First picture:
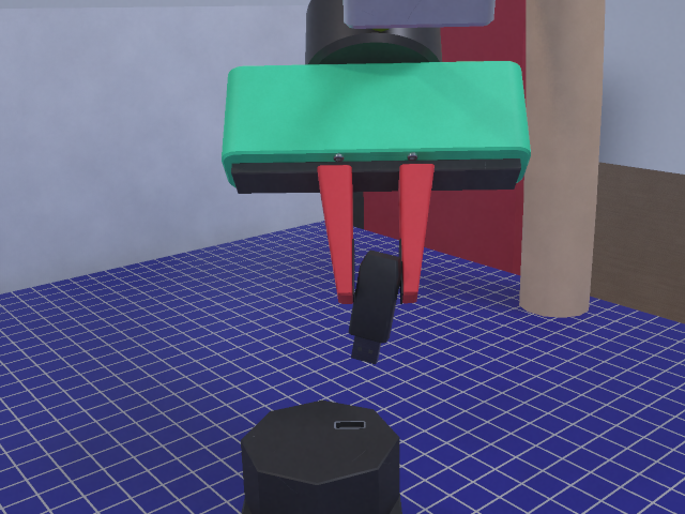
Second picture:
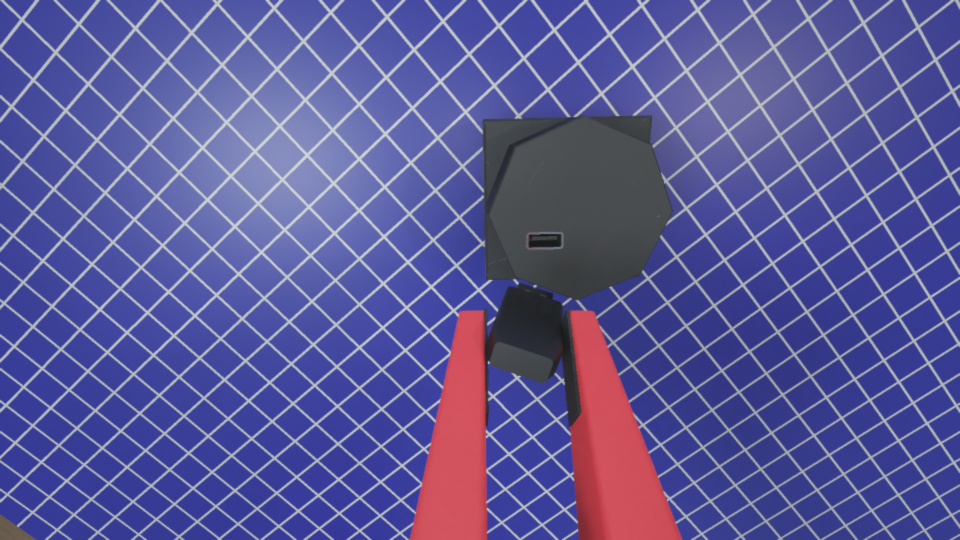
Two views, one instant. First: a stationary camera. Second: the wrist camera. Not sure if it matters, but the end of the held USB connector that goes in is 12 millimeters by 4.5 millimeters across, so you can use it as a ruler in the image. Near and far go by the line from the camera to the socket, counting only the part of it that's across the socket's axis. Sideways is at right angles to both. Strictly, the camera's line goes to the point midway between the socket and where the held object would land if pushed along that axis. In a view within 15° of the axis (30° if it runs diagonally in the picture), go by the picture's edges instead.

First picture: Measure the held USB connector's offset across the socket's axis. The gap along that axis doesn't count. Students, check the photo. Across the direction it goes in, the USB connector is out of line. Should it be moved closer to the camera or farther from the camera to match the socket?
Closer
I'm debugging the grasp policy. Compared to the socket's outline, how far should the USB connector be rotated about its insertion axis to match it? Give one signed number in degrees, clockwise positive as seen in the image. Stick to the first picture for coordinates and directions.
-17°
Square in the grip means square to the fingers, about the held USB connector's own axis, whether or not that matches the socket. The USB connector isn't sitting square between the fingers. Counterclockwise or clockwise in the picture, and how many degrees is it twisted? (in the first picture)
Clockwise, 15°
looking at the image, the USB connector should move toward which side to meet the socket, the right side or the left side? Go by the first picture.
the left side
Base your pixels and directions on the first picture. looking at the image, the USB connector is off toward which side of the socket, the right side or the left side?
the right side
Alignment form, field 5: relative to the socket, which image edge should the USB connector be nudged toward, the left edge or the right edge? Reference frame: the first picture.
Left edge
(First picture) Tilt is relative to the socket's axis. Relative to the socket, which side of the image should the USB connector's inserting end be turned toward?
Right
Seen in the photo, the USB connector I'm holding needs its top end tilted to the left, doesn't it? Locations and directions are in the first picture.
Yes
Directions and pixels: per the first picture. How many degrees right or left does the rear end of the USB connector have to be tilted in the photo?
10° left.
